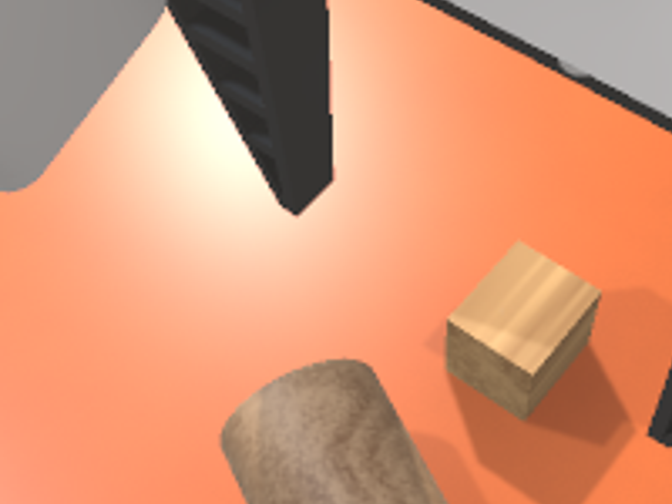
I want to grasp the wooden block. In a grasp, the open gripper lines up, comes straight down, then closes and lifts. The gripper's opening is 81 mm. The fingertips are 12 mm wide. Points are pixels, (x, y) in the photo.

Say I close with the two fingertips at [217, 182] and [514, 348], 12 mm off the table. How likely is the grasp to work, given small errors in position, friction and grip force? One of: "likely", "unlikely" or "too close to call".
unlikely
